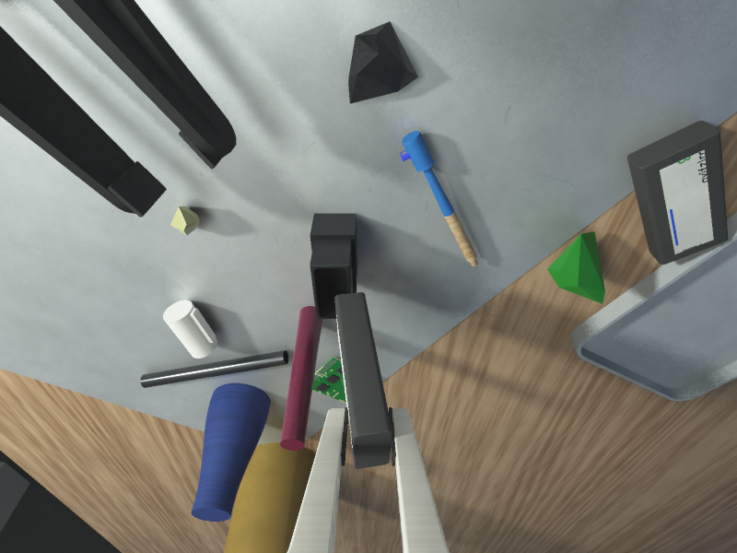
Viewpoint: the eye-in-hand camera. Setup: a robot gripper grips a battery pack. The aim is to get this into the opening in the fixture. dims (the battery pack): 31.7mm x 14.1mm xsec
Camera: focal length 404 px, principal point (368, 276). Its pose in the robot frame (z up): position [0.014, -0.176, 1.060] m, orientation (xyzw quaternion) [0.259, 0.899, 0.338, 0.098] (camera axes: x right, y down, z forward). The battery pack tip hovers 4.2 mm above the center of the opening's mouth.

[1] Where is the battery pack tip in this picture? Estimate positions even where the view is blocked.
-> (350, 314)

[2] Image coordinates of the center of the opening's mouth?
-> (331, 294)

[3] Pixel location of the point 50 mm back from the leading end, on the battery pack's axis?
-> (365, 410)

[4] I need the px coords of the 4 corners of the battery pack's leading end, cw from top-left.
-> (334, 294), (364, 291), (364, 332), (337, 335)

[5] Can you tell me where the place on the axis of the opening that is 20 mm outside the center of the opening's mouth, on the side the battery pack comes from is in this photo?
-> (328, 325)

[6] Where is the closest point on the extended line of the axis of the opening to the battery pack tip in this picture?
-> (331, 300)

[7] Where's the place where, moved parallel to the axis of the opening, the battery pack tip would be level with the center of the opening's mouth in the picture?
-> (350, 308)

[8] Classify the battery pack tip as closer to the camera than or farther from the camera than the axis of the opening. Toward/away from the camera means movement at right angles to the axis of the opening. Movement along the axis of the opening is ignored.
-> farther

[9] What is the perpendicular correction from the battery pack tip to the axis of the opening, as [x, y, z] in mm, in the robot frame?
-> [2.2, -13.0, 0.0]

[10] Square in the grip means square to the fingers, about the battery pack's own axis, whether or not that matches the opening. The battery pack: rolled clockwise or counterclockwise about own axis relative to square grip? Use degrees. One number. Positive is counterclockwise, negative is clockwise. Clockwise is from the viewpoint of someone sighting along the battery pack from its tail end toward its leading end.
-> 0

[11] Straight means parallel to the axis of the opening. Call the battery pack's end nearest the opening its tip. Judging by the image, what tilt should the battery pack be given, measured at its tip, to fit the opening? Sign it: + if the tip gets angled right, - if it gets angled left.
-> 9°

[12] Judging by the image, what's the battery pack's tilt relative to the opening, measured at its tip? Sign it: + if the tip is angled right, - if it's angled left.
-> -9°

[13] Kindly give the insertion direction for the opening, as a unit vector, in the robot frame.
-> [0.00, 0.00, -1.00]

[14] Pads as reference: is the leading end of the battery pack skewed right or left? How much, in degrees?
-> left, 9°

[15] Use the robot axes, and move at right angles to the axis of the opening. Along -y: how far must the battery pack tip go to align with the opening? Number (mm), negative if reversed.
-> 13

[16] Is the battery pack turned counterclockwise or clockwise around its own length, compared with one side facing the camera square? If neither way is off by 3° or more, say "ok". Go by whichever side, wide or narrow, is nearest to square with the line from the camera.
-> clockwise

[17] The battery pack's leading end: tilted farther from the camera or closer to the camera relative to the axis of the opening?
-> closer

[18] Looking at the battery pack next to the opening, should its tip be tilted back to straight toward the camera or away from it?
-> Its tip should be tilted back away from the camera.
